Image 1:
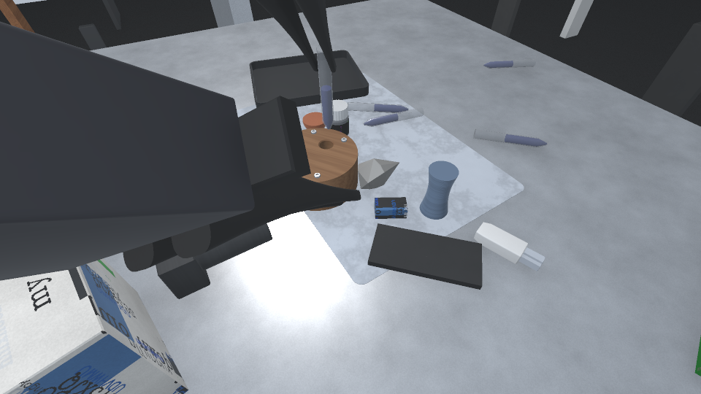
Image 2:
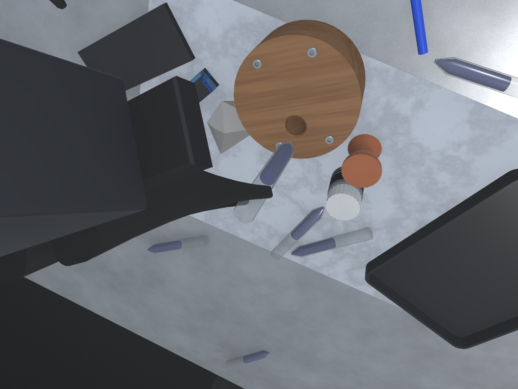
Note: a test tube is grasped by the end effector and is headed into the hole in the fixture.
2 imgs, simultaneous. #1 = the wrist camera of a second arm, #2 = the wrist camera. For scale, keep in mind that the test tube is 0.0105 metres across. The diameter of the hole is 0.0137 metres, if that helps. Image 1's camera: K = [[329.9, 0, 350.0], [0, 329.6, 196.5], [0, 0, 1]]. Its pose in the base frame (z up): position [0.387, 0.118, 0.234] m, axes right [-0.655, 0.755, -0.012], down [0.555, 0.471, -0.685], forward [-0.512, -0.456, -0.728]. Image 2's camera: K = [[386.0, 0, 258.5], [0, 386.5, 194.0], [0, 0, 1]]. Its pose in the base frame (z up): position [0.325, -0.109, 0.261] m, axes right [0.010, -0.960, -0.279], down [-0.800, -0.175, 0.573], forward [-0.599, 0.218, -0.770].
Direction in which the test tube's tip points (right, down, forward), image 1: [0.00, 0.62, 0.78]
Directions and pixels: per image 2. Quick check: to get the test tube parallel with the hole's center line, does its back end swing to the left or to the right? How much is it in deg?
4 deg right
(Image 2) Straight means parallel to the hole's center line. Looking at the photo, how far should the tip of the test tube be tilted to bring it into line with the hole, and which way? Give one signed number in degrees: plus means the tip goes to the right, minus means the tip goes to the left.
-4°
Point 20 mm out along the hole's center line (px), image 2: [288, 140]
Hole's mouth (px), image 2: [295, 126]
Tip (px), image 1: [328, 129]
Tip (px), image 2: [290, 144]
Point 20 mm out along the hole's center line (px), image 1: [324, 126]
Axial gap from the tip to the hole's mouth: 0.0147 m
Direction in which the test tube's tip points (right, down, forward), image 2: [0.34, -0.52, 0.79]
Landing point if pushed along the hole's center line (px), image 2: [294, 133]
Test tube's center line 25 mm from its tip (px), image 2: [278, 162]
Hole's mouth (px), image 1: [326, 144]
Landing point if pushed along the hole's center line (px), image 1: [329, 141]
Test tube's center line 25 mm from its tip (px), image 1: [327, 106]
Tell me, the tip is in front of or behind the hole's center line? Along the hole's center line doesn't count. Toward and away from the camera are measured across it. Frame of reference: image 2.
Behind
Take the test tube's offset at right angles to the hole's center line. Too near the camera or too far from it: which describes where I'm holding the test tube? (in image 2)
Too far from it.
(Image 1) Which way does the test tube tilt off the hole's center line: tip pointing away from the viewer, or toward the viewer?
Away
